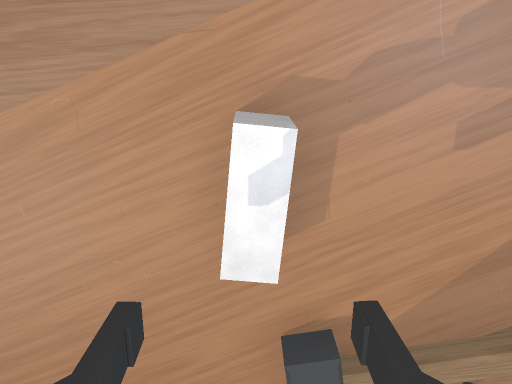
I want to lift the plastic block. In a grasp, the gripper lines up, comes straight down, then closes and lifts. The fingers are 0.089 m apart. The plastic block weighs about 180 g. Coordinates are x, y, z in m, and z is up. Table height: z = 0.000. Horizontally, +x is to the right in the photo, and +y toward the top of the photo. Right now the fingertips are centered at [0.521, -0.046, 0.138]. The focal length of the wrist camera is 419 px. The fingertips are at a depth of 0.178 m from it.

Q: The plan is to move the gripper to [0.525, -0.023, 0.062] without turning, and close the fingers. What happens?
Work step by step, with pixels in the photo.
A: Open fingertips: [178, 207] and [331, 207]
Their height above the table: 0.062 m
Way in: clear.
Between the pads: nothing. They close 0.005 m short of it.
Answer: The fingers miss it, and close on air.
